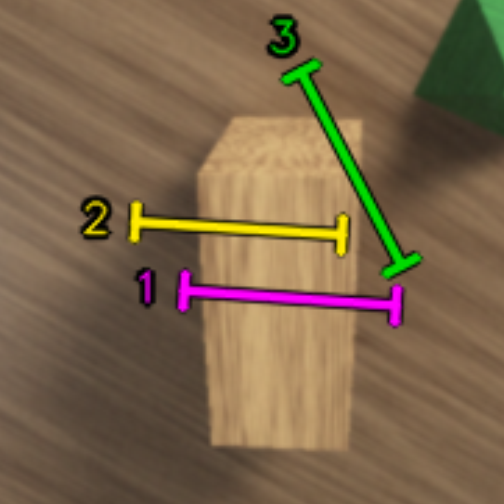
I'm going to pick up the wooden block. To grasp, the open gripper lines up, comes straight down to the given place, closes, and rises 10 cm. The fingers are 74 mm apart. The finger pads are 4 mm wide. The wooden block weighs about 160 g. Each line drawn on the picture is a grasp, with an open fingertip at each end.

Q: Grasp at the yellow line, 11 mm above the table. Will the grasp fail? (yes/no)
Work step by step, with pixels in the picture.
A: Open fingertips: (135, 222) and (342, 234)
Way in: a finger hits the wooden block at (350, 298).
Answer: yes
